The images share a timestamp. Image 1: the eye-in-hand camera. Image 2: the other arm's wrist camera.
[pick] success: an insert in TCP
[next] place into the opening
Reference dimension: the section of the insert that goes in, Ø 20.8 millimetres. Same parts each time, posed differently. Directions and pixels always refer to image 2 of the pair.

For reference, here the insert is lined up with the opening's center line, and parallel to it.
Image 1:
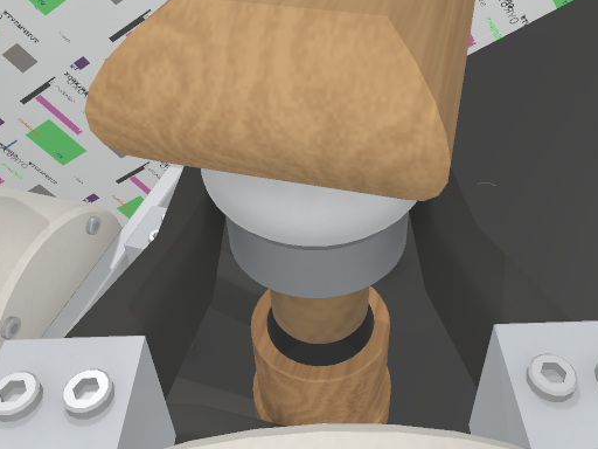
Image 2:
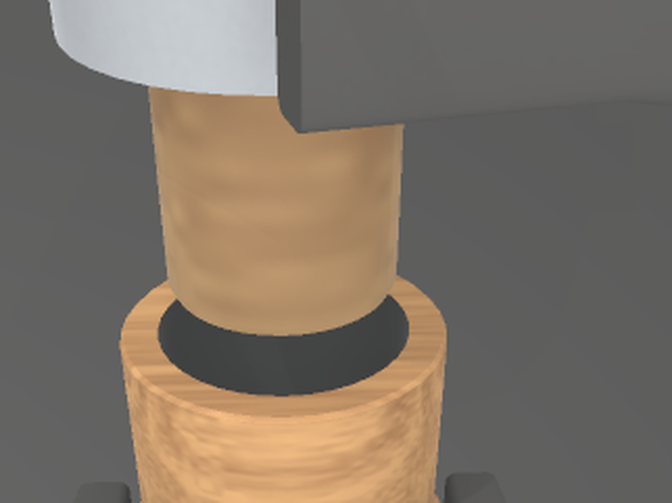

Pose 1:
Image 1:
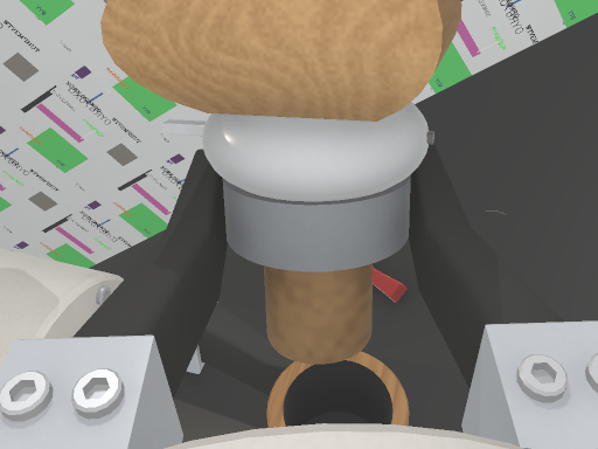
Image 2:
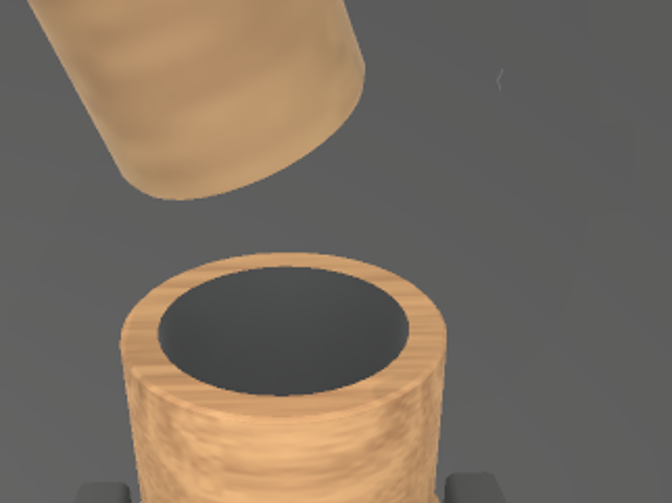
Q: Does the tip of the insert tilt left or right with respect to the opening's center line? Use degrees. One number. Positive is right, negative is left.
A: 20

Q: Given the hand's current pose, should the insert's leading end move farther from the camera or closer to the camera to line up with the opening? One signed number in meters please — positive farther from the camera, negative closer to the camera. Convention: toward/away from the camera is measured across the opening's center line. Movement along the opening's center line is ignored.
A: 0.0044

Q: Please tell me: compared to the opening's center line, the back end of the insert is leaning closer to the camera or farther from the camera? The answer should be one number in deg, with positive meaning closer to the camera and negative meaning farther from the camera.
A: 5

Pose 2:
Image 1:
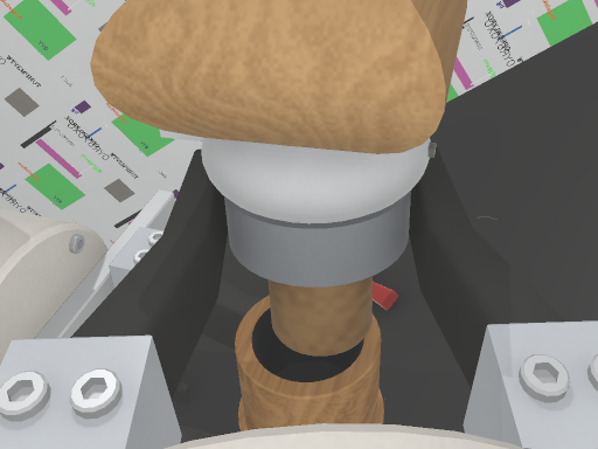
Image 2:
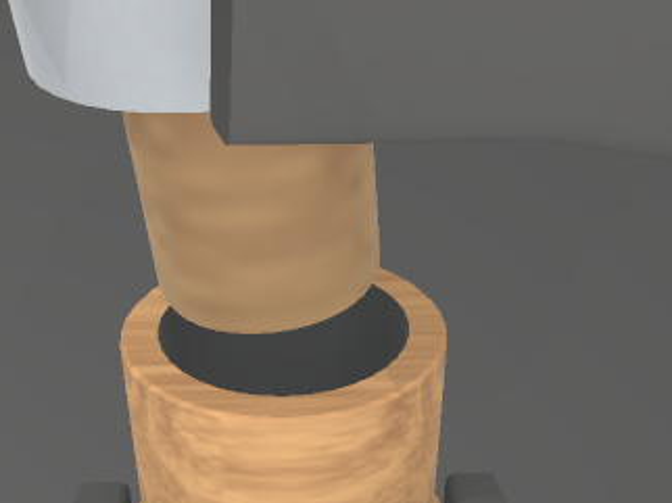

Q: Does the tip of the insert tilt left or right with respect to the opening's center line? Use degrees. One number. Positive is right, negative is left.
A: 5

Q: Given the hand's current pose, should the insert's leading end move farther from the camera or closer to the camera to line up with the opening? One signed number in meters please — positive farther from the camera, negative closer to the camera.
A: -0.0028

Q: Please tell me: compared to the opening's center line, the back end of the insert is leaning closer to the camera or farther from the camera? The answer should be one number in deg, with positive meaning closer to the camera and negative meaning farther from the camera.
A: 2

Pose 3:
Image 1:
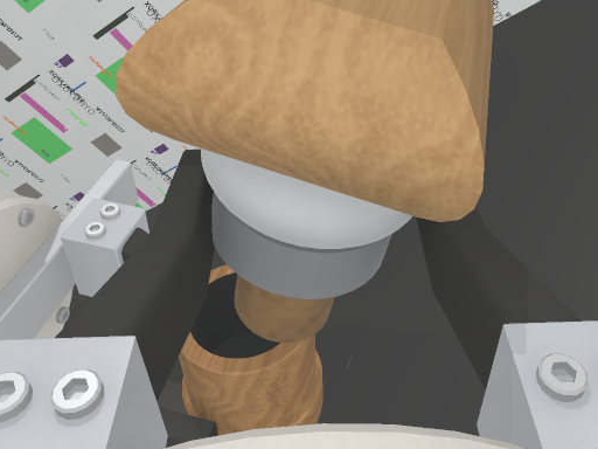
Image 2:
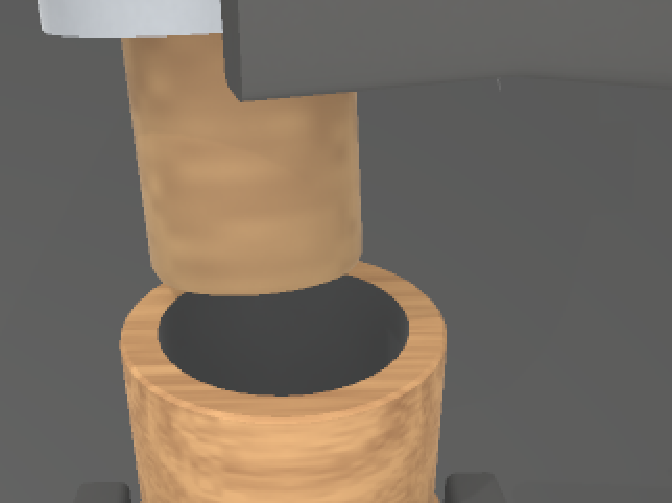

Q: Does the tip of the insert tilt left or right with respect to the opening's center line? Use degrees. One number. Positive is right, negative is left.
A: 3

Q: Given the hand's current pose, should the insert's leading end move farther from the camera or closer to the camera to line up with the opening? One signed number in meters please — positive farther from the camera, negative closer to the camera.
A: -0.0082

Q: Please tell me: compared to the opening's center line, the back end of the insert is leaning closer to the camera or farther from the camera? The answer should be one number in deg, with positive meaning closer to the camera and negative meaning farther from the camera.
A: -12

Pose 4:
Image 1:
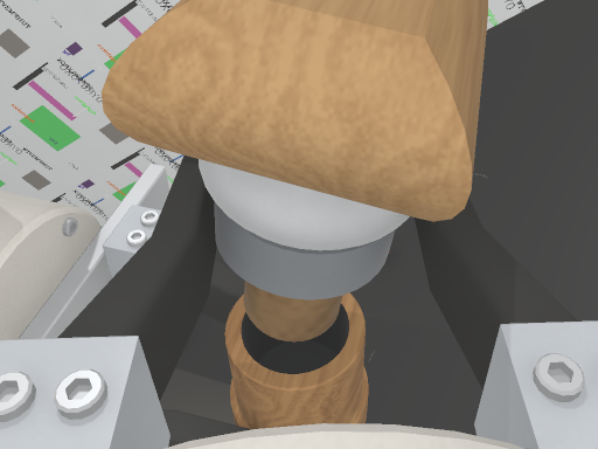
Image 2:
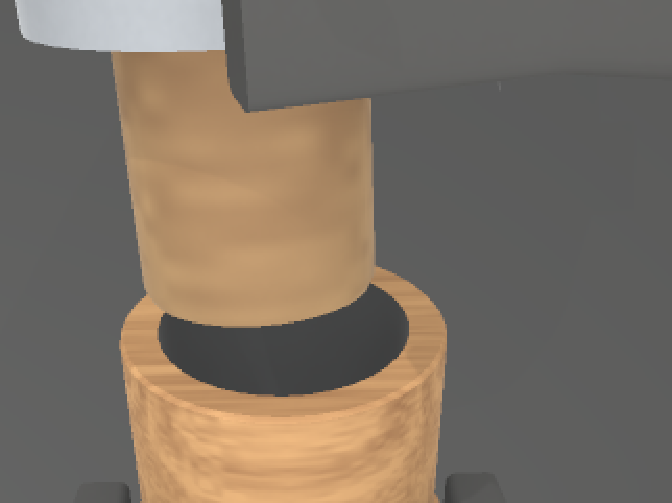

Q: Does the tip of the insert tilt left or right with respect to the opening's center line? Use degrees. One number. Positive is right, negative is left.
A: 2

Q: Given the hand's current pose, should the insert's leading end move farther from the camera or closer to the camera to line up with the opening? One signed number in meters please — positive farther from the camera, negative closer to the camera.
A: 0.0012

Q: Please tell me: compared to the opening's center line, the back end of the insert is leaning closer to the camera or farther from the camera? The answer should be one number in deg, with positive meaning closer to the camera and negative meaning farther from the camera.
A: -8

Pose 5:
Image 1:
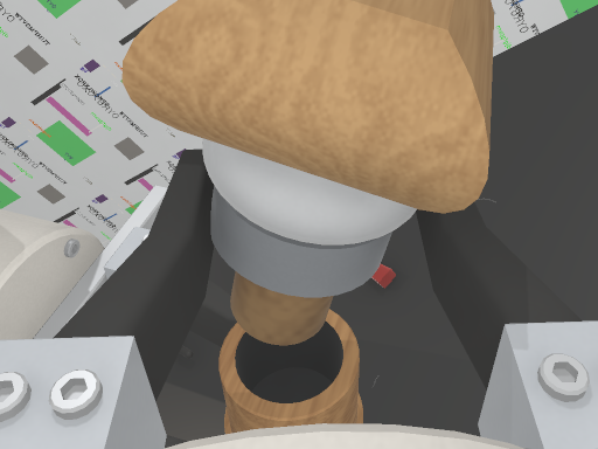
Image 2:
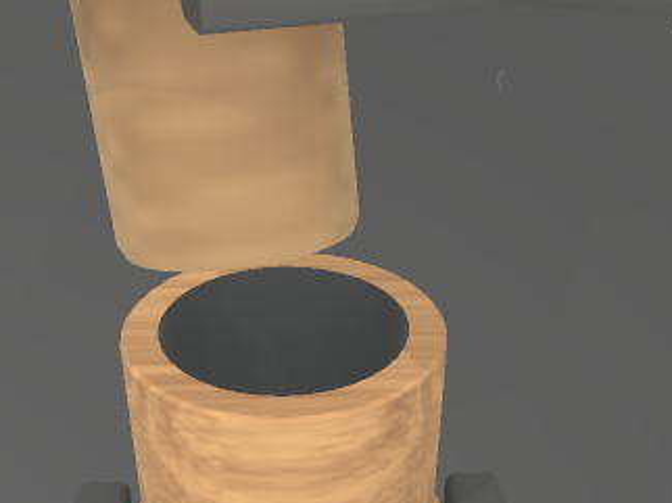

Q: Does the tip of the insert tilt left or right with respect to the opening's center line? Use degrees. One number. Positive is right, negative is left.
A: 5

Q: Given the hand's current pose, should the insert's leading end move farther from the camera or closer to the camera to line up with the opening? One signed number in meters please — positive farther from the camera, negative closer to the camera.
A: 0.0031

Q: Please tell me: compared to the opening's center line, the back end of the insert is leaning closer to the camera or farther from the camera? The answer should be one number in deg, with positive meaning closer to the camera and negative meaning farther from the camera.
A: -12
